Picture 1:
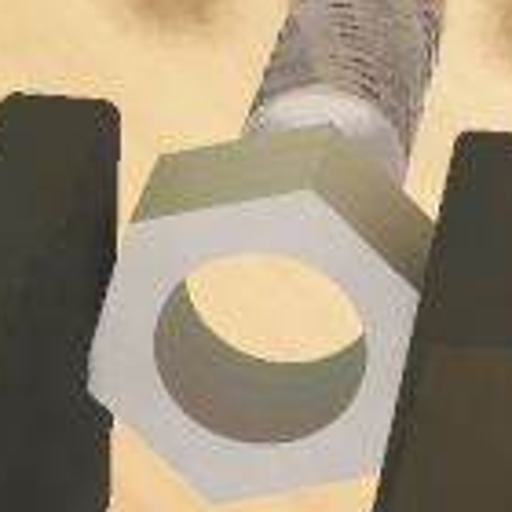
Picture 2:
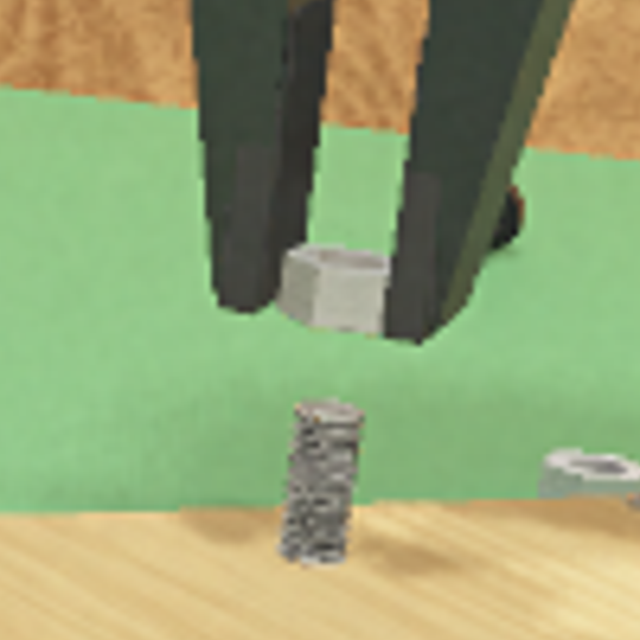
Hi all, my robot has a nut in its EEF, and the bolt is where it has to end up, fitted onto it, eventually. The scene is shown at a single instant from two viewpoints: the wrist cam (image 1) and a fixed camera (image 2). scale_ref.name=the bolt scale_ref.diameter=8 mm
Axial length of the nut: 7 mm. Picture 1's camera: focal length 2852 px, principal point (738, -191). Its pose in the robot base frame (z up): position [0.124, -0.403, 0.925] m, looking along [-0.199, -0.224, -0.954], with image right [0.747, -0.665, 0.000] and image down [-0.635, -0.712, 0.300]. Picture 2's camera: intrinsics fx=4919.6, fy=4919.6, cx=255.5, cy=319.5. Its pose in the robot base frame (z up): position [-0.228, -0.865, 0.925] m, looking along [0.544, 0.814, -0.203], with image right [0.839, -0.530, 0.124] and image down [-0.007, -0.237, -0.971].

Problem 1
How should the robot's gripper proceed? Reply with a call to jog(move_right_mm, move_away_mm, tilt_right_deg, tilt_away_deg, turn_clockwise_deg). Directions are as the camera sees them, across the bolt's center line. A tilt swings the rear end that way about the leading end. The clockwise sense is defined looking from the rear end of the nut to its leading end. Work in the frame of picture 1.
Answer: jog(-0.1, -0.2, 0, 0, 0)
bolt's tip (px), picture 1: (319, 168)
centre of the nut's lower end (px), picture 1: (285, 271)
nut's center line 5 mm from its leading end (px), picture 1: (267, 328)
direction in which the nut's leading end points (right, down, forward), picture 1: [0.00, -0.30, 0.95]
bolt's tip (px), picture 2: (330, 407)
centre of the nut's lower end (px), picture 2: (341, 320)
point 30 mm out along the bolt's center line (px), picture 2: (365, 140)
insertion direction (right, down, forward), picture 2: [-0.12, 0.97, 0.20]
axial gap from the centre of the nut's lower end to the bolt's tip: 10.0 mm
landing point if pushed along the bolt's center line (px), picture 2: (330, 408)
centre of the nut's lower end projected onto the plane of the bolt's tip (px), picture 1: (318, 172)
